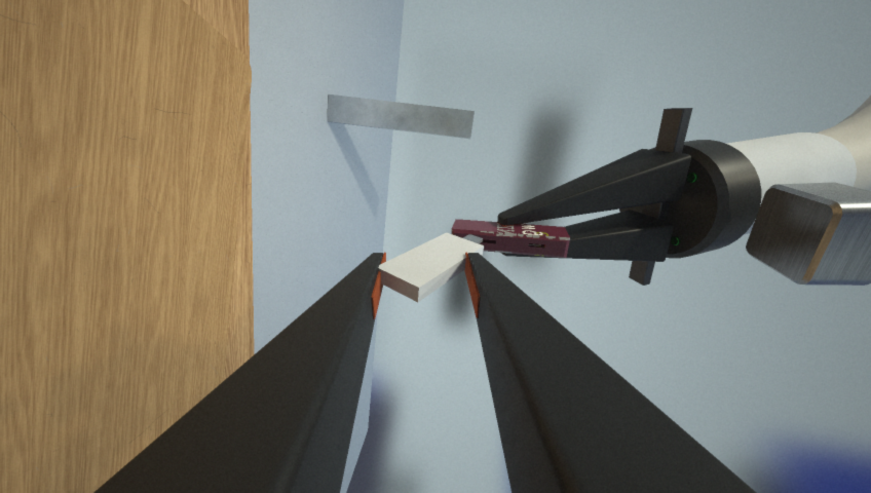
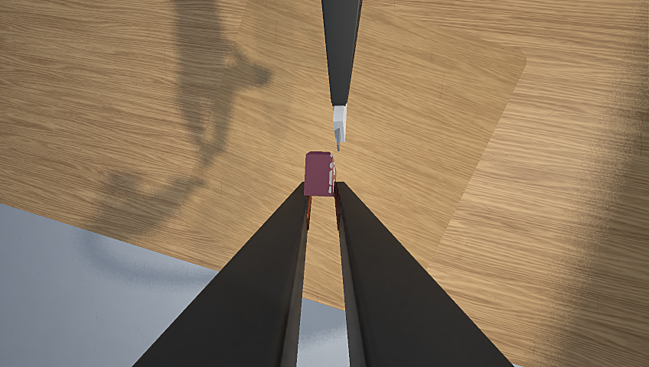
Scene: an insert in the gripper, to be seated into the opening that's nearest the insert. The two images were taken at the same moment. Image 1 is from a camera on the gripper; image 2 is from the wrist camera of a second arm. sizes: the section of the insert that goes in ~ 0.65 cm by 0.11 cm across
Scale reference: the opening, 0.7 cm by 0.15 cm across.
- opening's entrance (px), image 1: (488, 241)
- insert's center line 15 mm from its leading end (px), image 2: (339, 125)

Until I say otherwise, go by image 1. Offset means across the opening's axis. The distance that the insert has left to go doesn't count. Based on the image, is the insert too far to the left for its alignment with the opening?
Yes

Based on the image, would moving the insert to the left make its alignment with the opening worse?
Yes
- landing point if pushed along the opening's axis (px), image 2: (337, 166)
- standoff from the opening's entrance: 9.3 mm

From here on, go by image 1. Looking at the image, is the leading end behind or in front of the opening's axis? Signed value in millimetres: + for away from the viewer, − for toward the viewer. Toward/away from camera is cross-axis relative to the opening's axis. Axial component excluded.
-4.6

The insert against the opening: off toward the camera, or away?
toward the camera
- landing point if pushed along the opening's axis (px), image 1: (478, 230)

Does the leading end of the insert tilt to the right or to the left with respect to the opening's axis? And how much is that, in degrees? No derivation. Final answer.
right, 24°

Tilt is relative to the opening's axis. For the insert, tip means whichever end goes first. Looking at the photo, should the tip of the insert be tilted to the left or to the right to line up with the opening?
To the left.
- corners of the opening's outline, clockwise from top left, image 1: (480, 239), (496, 240), (495, 243), (480, 242)
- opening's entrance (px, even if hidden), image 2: (327, 164)
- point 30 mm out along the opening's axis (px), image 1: (484, 271)
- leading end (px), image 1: (476, 237)
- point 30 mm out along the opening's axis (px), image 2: (329, 105)
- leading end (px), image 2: (338, 148)
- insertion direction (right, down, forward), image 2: [-0.04, 1.00, -0.05]
